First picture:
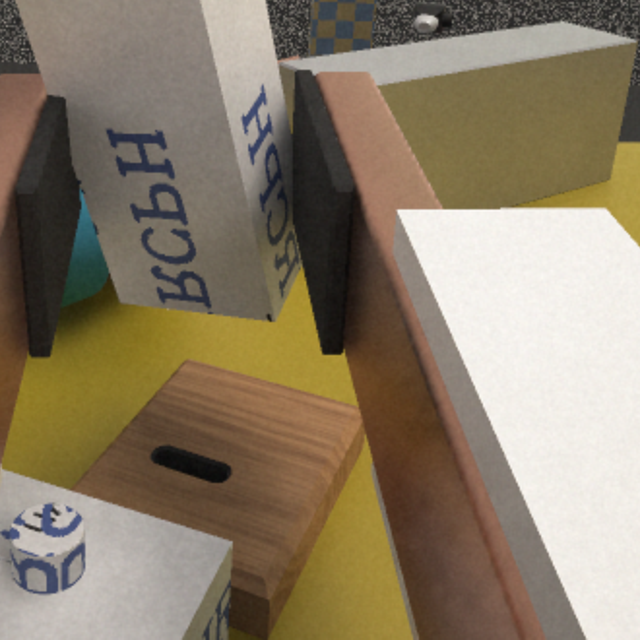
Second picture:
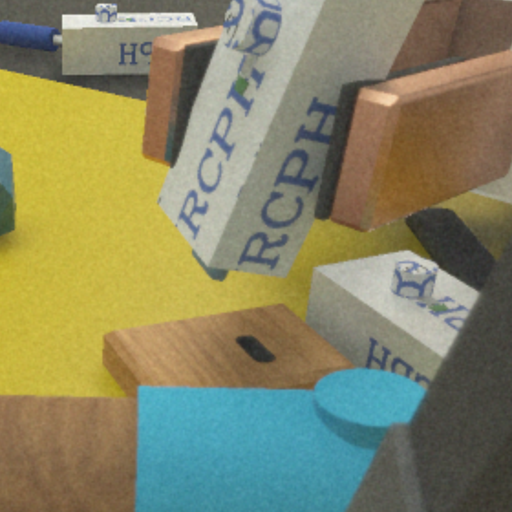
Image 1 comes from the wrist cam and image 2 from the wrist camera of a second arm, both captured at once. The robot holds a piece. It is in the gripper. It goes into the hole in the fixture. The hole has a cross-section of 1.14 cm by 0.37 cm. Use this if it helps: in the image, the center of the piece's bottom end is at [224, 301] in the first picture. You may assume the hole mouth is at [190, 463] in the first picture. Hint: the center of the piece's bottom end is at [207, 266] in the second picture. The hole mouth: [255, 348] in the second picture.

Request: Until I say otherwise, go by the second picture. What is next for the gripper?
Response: Swing the piece's upper end 18° left, pivoting on its lower end. Move the piece 11 mm right and 7 mm away from the camera. Then slide it straight in.
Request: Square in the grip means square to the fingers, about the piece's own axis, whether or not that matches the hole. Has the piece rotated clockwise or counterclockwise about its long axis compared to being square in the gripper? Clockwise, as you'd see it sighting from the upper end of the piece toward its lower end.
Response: clockwise
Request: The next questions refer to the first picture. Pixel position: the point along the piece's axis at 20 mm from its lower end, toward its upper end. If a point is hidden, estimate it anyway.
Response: [195, 194]
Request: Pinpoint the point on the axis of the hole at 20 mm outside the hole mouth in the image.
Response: [194, 345]
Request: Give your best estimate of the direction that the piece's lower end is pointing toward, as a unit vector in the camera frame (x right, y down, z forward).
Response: [0.22, 0.81, 0.54]
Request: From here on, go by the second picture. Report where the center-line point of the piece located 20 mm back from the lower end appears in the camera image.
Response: [252, 164]
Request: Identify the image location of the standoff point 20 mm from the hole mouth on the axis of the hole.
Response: [267, 254]
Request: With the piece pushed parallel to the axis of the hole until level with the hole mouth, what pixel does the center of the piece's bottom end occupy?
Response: [198, 361]
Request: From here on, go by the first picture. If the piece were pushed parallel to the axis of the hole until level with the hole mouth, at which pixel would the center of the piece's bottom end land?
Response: [220, 412]
